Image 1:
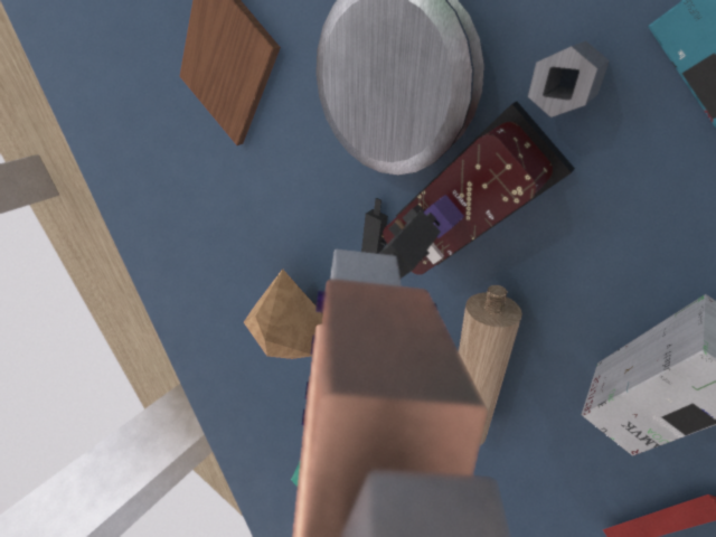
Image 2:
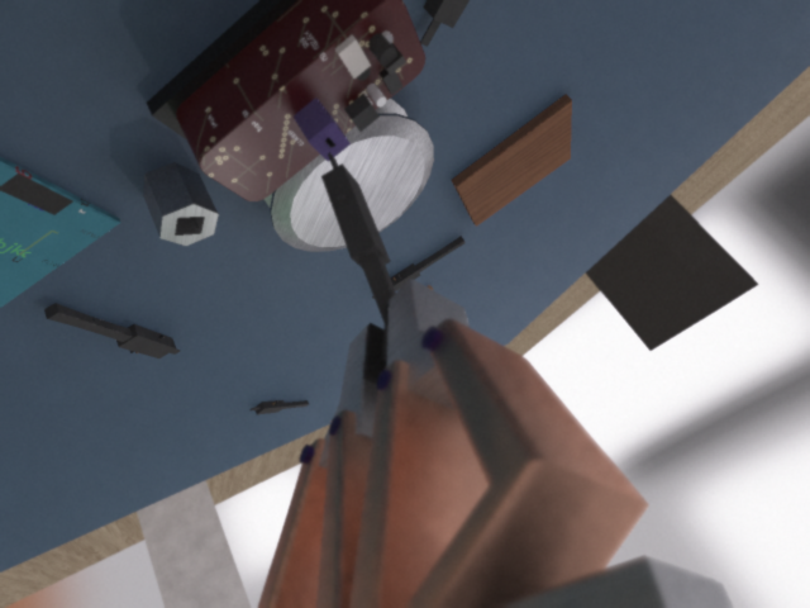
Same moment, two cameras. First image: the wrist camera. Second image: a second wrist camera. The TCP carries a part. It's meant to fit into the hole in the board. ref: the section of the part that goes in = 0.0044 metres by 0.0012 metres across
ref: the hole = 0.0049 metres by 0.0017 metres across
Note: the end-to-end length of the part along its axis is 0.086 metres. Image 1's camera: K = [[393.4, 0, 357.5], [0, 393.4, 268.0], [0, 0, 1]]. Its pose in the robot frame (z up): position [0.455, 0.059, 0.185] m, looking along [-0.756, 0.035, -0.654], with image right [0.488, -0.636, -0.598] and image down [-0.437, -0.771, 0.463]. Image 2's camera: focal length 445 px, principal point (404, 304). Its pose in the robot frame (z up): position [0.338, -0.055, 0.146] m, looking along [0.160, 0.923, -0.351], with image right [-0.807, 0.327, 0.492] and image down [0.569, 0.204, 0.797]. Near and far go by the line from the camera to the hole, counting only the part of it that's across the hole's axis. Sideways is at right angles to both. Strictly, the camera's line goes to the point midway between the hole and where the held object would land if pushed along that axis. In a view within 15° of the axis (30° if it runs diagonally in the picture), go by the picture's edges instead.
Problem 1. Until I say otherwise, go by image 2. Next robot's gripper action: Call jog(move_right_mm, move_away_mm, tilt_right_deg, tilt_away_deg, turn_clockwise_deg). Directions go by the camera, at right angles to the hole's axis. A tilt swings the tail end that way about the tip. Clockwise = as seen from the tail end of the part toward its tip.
jog(2.1, -2.9, 8, 5, -2)
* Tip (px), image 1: (432, 216)
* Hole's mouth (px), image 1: (435, 221)
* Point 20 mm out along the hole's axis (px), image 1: (412, 240)
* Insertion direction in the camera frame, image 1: [0.60, -0.46, 0.65]
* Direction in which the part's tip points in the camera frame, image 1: [0.45, -0.48, 0.75]
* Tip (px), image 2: (331, 156)
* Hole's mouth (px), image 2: (330, 142)
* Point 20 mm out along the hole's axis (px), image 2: (358, 186)
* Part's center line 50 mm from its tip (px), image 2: (379, 281)
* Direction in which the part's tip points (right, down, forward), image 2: [-0.34, -0.84, 0.42]
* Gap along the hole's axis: 2.4 mm
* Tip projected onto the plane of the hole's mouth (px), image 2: (328, 151)
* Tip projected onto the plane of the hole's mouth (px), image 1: (435, 214)
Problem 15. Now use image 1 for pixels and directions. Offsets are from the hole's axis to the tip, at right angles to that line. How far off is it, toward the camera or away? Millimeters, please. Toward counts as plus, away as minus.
+2.4 mm
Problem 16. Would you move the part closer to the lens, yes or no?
No
